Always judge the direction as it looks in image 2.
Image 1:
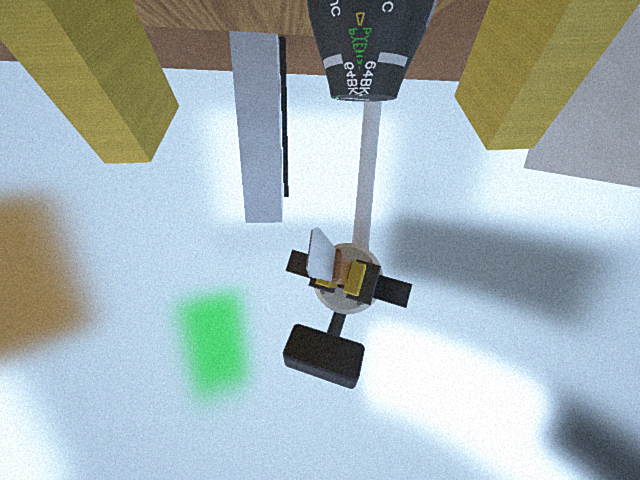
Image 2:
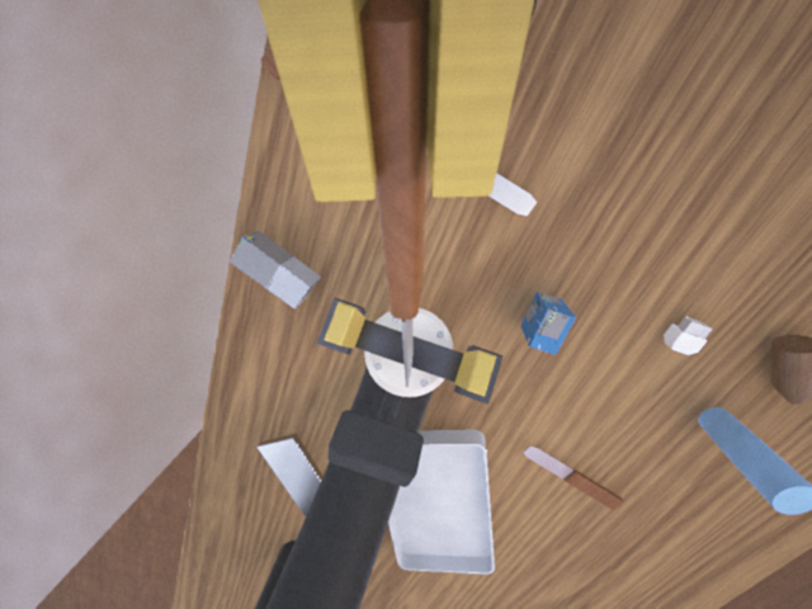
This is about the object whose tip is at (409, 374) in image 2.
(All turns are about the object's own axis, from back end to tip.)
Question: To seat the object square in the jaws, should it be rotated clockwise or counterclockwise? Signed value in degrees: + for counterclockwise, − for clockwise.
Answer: 9

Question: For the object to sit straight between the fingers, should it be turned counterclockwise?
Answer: yes
